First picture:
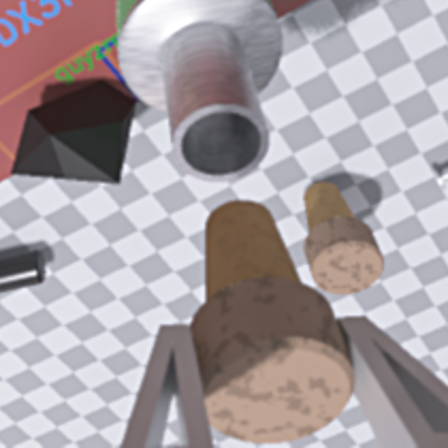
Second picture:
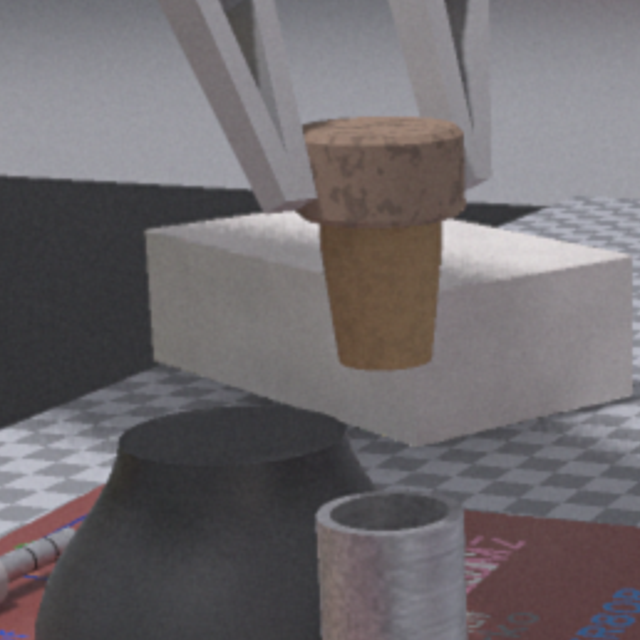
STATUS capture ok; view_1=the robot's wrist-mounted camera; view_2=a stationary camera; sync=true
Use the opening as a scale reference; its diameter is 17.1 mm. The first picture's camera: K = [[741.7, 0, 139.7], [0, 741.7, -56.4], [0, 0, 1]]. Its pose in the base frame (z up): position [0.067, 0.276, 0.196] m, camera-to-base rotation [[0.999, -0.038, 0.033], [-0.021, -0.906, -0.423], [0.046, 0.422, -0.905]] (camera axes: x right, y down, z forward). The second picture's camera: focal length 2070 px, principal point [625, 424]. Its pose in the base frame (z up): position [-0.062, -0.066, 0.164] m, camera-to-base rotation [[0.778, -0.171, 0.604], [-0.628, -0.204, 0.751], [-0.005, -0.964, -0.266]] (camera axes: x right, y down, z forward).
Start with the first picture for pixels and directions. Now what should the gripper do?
It's lined up and straight, so push it straight in.
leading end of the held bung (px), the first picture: [239, 225]
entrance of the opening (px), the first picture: [221, 144]
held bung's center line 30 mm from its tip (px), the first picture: [273, 383]
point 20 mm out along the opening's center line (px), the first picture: [236, 216]
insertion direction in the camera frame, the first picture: [-0.05, -0.42, 0.91]
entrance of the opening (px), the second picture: [390, 512]
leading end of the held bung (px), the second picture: [385, 359]
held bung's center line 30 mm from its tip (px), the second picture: [377, 143]
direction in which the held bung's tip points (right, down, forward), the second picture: [0.00, 0.96, 0.27]
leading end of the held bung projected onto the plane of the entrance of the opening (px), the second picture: [391, 512]
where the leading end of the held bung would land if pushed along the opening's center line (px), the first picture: [221, 144]
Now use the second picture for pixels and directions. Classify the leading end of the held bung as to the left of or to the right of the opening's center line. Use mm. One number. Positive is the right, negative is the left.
0.1
